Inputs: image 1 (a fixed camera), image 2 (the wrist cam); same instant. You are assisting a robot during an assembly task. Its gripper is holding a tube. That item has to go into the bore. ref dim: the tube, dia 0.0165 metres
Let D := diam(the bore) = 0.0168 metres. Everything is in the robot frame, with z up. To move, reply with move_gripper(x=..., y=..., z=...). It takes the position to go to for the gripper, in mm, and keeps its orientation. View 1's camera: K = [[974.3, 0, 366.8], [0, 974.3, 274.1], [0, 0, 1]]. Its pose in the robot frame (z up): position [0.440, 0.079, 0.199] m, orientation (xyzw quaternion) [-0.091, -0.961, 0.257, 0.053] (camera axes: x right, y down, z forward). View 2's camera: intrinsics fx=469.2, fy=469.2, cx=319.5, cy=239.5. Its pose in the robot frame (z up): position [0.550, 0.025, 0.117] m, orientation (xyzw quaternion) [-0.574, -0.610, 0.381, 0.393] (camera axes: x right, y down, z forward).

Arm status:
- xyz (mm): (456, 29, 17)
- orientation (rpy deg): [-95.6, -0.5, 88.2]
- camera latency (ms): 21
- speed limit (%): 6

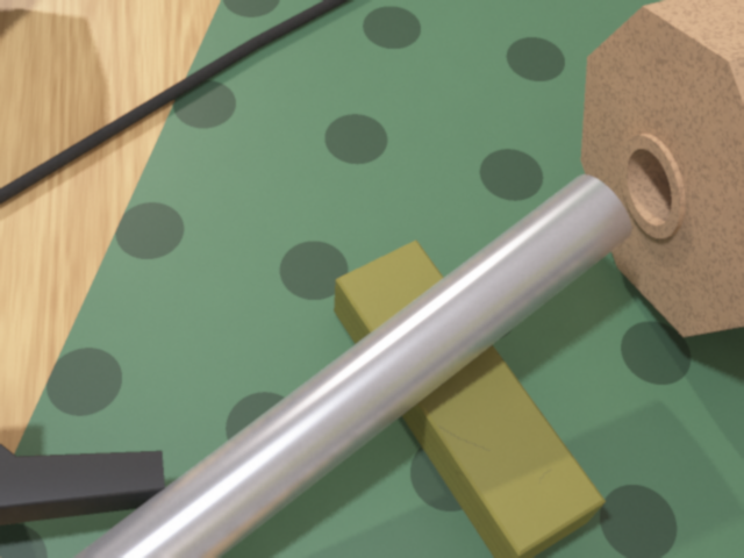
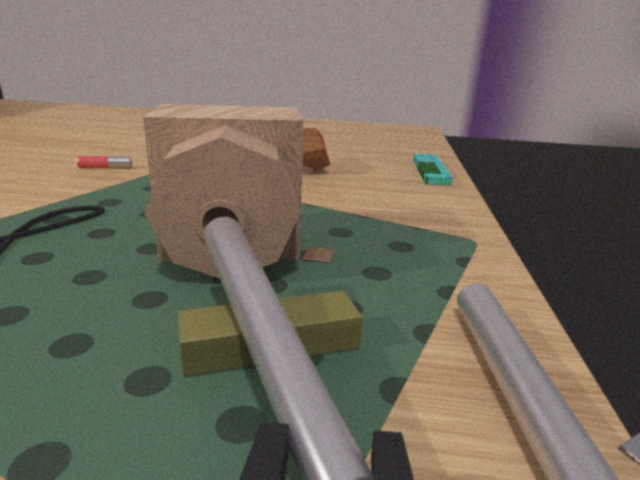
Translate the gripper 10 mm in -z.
move_gripper(x=456, y=29, z=7)
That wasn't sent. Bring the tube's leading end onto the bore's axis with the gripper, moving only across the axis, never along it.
move_gripper(x=456, y=27, z=17)
